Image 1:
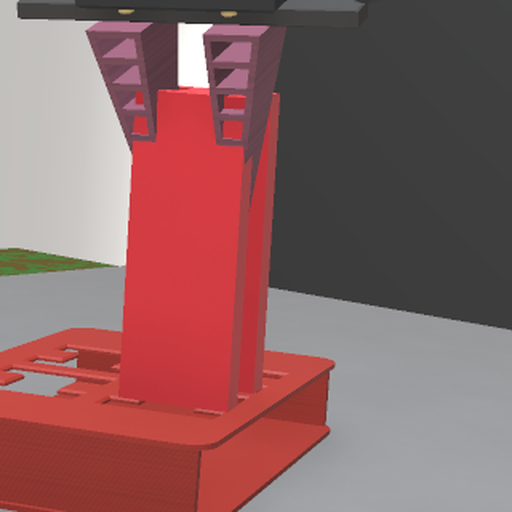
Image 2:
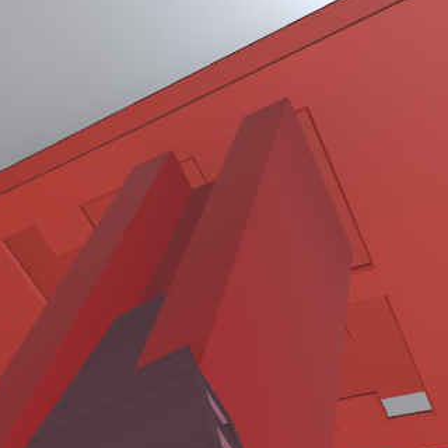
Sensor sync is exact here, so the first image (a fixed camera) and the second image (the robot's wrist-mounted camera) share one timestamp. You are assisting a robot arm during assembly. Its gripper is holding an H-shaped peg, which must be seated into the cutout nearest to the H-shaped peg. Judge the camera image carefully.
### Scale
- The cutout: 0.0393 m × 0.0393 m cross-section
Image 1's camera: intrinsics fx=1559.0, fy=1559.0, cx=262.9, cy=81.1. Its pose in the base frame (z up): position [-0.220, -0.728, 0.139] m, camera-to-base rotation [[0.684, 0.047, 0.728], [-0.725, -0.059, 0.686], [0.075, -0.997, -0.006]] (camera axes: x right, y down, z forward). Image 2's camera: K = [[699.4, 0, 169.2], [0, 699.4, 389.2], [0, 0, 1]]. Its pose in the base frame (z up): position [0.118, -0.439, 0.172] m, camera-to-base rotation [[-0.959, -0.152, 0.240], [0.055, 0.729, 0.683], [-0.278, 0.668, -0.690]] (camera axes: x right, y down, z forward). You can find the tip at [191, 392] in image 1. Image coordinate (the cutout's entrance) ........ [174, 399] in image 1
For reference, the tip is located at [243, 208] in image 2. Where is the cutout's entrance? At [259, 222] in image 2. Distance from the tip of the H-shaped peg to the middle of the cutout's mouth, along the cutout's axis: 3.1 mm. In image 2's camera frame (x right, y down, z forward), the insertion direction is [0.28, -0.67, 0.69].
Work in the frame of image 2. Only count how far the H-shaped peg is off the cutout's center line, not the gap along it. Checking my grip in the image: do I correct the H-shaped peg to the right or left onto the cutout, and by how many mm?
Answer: Right, 4 mm

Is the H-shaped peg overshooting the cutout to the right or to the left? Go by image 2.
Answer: left

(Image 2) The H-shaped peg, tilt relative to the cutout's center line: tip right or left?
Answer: Left

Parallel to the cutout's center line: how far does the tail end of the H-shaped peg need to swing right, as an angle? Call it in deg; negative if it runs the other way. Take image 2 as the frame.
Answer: -2

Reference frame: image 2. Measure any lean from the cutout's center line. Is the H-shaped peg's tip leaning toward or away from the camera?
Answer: It's leaning away from the camera.

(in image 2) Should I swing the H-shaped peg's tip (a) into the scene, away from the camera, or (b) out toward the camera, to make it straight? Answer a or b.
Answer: b

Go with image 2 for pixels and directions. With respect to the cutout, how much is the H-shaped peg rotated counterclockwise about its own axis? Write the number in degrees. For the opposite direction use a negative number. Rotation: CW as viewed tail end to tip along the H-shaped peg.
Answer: -1

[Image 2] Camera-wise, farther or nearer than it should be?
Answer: Nearer

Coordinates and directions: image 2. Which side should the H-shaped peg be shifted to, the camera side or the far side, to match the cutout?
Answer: The far side, 4 mm.

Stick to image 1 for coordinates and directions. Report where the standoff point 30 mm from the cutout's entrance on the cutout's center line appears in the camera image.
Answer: [180, 309]

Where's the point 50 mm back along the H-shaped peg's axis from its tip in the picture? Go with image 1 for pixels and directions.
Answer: [200, 243]

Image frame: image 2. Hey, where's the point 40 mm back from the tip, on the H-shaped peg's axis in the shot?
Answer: [208, 311]

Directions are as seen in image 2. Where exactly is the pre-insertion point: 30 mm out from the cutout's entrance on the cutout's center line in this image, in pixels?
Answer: [231, 297]

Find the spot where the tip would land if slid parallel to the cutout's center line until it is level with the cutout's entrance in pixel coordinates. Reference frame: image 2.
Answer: [246, 201]

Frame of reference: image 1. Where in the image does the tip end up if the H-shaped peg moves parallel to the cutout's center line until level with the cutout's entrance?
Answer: [191, 401]

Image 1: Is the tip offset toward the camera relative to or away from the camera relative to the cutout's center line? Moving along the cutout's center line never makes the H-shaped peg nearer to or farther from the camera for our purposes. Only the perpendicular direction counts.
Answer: Toward

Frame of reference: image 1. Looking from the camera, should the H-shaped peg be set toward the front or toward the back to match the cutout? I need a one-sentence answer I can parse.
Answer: It should be set toward the back.
